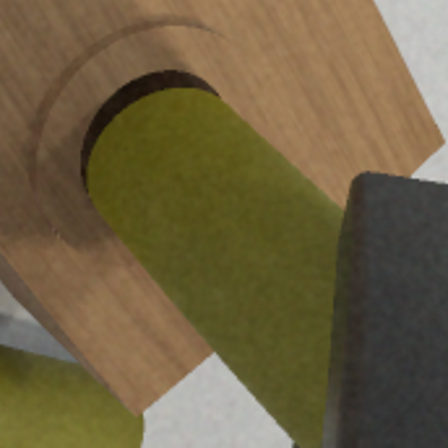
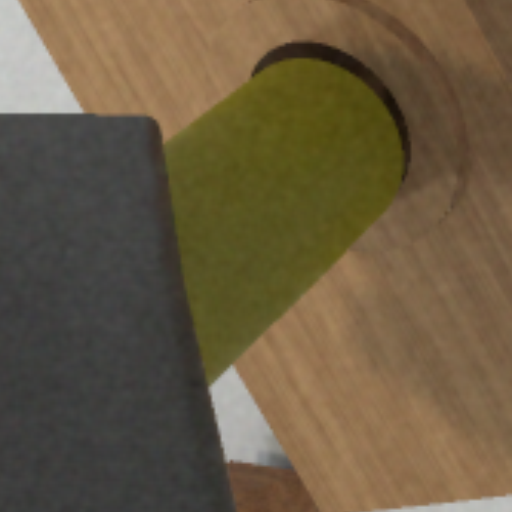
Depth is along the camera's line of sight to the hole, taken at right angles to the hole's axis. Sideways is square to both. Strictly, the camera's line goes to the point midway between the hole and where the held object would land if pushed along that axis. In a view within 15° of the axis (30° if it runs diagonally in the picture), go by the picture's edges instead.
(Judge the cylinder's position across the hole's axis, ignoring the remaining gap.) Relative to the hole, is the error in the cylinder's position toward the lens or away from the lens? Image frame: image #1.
Toward the lens
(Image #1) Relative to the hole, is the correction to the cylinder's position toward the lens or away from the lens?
Away from the lens
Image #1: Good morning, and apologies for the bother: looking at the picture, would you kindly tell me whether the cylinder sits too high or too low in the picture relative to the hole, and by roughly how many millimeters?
Too low, by 0.6 mm
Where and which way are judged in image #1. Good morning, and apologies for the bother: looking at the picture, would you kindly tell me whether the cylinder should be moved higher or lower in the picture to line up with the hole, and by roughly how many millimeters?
Higher, by 0.6 mm
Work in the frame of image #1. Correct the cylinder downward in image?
No
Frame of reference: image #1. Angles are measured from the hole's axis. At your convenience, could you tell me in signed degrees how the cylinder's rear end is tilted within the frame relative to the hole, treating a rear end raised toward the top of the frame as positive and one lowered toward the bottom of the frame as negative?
-8°
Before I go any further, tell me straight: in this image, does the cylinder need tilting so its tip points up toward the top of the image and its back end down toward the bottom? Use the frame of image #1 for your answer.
No
